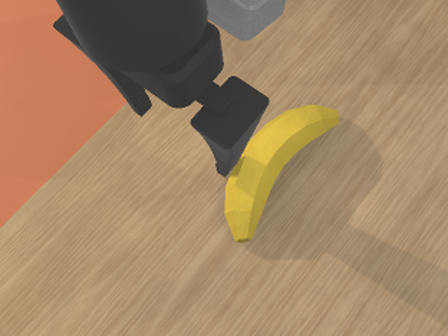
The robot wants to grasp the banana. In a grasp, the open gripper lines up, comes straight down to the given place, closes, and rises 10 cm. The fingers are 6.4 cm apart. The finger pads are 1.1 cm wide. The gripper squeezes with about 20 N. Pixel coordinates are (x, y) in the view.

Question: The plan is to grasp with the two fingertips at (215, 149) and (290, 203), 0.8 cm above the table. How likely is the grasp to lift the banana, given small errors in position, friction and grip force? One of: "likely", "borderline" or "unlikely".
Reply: likely
